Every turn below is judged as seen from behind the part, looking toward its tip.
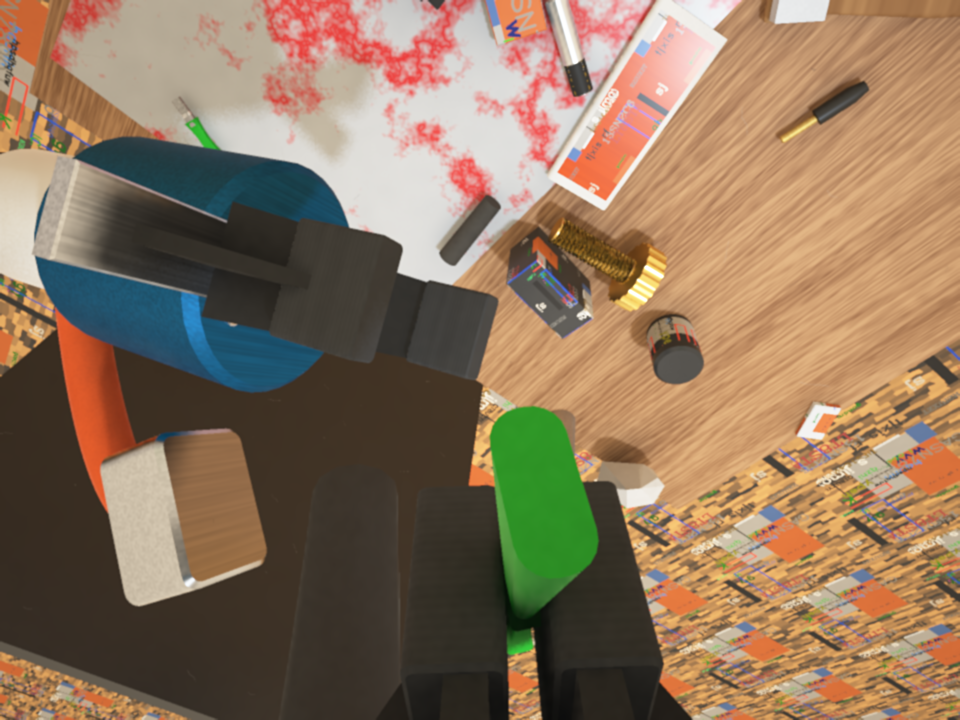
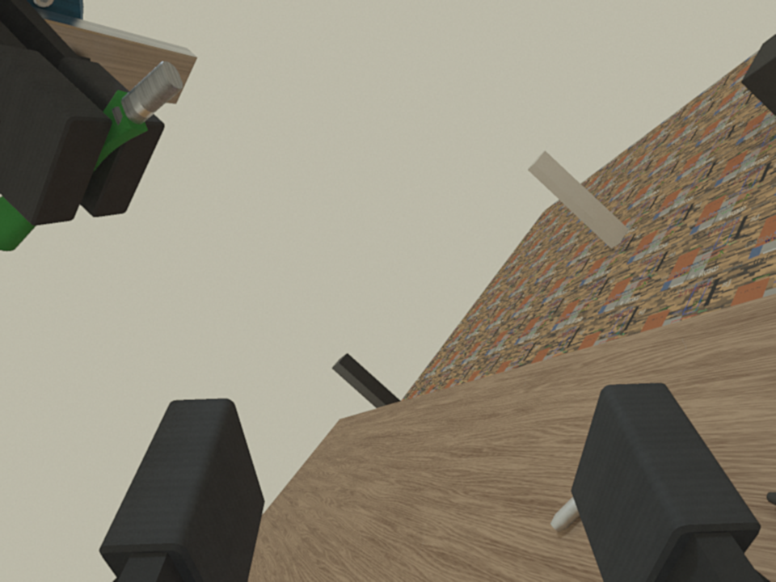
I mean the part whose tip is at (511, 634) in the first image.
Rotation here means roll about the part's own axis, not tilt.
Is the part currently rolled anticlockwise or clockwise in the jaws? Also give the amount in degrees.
Anticlockwise, 10°

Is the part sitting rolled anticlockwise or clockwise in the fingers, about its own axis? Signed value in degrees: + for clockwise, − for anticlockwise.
-10
